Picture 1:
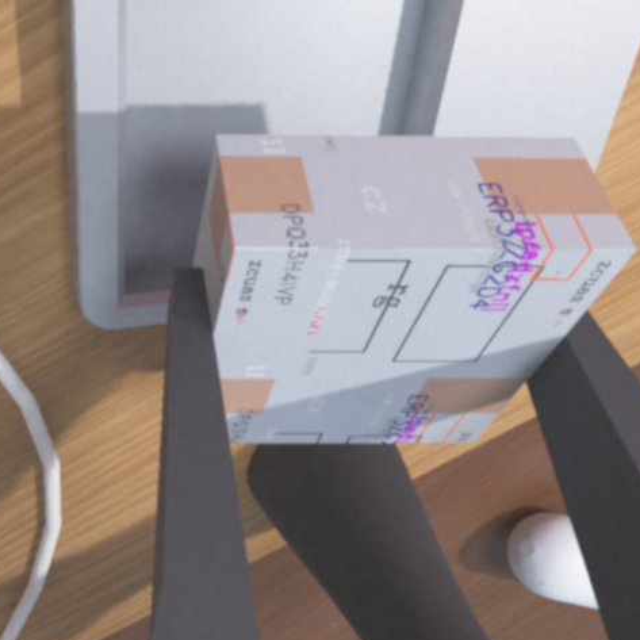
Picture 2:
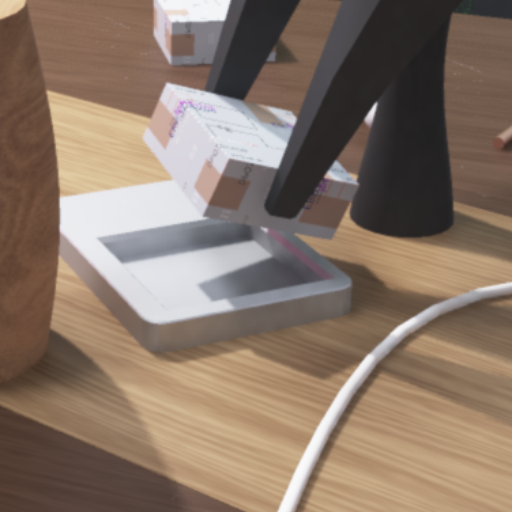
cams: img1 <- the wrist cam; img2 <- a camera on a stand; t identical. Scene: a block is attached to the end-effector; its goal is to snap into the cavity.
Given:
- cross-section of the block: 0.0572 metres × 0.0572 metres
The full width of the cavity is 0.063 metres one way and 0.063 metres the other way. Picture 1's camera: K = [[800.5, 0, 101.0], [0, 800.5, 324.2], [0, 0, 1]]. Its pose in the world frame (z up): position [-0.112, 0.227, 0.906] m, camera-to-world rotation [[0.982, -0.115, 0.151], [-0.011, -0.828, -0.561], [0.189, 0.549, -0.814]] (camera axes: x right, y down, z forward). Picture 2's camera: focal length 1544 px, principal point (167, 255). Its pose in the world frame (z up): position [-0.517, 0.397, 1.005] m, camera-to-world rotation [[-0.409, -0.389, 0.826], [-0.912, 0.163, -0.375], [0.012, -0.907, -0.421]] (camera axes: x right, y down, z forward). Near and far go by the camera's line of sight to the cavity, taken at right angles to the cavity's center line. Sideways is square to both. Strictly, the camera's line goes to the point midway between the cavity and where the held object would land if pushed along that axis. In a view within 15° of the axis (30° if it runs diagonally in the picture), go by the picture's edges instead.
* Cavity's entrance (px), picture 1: (280, 150)
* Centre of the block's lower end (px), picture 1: (347, 255)
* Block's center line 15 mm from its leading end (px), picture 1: (364, 320)
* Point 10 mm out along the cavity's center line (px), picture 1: (299, 170)
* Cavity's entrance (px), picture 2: (212, 257)
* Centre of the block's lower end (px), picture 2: (235, 188)
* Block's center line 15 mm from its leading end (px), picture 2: (252, 154)
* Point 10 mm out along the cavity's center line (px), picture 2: (212, 232)
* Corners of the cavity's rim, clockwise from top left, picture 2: (102, 238), (249, 213), (327, 276), (169, 307)
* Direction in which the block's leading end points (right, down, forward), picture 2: [-0.38, 0.83, 0.40]
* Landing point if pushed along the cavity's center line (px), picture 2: (233, 246)
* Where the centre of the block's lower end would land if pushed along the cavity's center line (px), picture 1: (297, 201)

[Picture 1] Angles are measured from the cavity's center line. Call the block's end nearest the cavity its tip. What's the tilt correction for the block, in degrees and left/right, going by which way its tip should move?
21° left

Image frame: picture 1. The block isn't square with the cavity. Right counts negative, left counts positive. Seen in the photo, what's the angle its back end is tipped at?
21°

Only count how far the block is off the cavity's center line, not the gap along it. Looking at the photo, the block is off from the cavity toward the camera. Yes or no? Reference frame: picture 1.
No

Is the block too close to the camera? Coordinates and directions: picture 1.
No.

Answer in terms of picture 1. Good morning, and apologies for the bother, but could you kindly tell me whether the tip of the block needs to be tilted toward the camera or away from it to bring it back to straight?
Away

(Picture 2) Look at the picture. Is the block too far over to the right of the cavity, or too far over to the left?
right

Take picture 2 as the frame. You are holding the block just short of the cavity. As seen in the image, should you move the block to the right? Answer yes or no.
No

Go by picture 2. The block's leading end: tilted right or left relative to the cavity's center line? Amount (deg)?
22° left

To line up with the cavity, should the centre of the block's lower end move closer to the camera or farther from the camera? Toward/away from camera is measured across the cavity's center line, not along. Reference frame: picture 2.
Closer

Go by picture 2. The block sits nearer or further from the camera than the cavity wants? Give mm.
Further, 10.0 mm.
